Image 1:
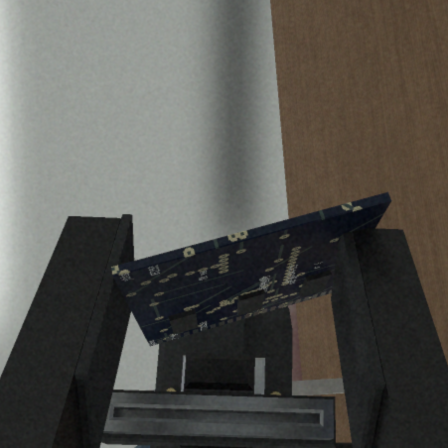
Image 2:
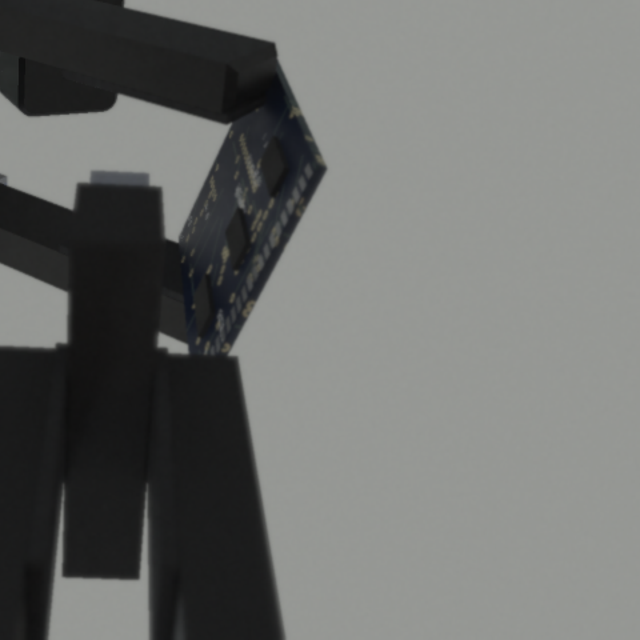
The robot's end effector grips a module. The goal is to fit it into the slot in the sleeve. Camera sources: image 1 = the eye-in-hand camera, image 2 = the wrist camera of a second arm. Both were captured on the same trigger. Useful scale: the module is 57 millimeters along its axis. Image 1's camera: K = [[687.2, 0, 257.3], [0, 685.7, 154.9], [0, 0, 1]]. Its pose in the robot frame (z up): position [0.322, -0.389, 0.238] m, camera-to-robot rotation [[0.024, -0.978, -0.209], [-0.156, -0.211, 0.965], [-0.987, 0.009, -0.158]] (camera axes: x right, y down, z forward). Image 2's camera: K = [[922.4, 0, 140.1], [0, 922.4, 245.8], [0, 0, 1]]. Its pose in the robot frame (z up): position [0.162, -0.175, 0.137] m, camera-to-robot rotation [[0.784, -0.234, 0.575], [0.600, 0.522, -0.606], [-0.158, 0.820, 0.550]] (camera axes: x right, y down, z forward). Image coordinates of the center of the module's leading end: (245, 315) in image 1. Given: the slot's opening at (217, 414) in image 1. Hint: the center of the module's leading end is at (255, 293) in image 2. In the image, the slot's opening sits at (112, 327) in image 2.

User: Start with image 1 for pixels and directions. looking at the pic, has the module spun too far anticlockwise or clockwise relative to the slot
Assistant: anticlockwise
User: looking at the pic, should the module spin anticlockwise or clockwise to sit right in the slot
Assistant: clockwise
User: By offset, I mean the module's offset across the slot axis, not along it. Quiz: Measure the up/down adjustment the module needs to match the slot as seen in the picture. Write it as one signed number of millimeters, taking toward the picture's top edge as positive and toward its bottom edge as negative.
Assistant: -21.1 mm
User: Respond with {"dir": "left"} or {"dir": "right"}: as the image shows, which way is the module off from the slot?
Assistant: {"dir": "right"}
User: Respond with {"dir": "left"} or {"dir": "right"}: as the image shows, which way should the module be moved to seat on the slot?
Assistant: {"dir": "left"}
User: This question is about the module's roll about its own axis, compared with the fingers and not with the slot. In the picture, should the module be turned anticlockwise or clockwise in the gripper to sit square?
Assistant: clockwise
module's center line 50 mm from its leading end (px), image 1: (254, 246)
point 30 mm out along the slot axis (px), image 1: (214, 399)
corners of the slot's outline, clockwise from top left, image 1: (113, 406), (320, 413), (320, 423), (112, 416)
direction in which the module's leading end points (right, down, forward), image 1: [-0.05, 0.43, 0.90]
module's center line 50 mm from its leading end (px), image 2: (226, 162)
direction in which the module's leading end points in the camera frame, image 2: [0.01, 0.48, -0.88]
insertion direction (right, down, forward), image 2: [0.00, 0.47, -0.88]
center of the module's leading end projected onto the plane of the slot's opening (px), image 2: (257, 303)
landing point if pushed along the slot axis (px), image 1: (244, 317)
